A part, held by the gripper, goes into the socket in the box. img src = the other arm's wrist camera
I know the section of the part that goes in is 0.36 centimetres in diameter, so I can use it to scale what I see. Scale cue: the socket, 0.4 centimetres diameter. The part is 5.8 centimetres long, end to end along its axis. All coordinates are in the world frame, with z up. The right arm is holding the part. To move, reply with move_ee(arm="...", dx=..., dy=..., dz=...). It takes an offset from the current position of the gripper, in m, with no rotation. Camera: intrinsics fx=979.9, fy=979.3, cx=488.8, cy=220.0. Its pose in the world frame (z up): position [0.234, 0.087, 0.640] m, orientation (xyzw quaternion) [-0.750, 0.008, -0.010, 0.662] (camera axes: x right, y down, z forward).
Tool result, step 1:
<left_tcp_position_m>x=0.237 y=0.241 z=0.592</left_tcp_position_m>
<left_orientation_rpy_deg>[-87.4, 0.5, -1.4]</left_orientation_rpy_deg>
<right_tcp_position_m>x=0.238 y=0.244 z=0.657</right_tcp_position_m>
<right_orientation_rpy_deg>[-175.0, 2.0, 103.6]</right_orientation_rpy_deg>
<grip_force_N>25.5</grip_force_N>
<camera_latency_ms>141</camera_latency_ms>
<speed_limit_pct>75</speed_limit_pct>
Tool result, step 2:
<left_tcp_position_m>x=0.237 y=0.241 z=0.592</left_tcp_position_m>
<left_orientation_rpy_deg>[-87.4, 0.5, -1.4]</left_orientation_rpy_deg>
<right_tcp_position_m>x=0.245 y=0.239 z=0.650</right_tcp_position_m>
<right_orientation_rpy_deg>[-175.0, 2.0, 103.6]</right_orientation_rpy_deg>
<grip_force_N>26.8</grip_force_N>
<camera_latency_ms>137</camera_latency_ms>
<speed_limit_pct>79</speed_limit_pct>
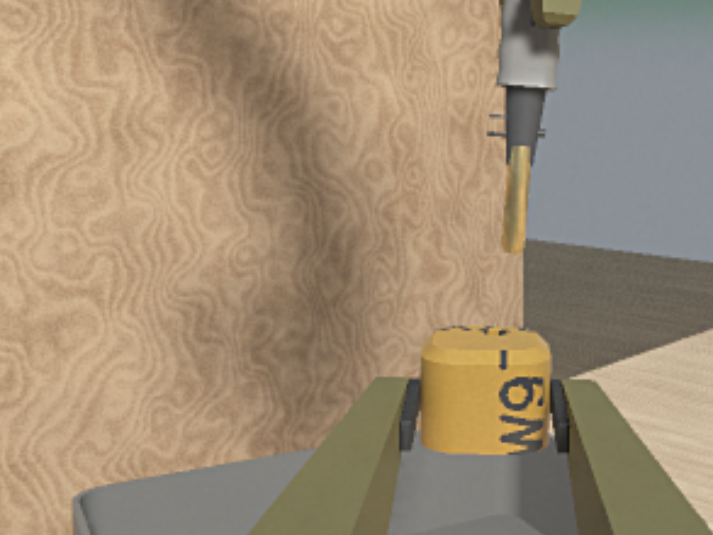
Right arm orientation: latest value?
[-175.0, 2.0, 103.6]
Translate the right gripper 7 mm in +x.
move_ee(arm="right", dx=0.007, dy=0.000, dz=0.000)
